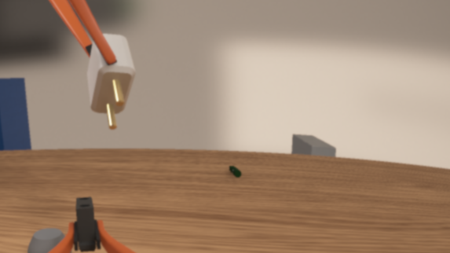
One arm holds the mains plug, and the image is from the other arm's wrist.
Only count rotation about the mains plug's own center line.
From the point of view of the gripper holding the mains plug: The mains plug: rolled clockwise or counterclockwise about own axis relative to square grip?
counterclockwise
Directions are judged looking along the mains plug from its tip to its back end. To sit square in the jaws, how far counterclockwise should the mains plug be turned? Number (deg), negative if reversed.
14
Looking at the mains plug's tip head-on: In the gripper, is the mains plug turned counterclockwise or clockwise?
clockwise
